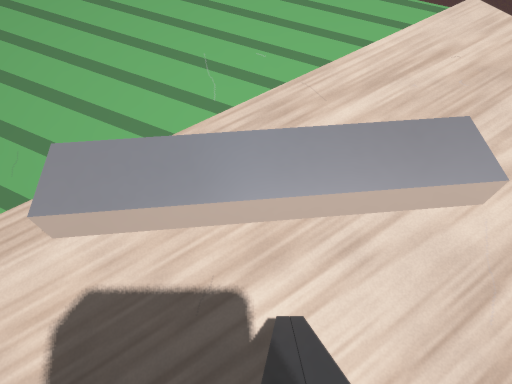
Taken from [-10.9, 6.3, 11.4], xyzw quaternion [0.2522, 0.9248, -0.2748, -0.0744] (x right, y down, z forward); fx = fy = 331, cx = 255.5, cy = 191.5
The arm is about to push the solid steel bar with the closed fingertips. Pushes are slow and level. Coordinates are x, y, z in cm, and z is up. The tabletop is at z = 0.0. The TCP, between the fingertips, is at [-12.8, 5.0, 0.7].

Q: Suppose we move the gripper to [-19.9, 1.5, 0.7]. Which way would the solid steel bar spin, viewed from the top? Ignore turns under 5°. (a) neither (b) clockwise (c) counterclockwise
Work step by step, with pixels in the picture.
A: The push goes from [289, 327] to [386, 157].
In the picture, it goes mostly up.
The center of mass is at [270, 174].
The push's line passes right of the center of mass.
Pushing up, right of the center of mass, turns it counterclockwise.
Answer: c
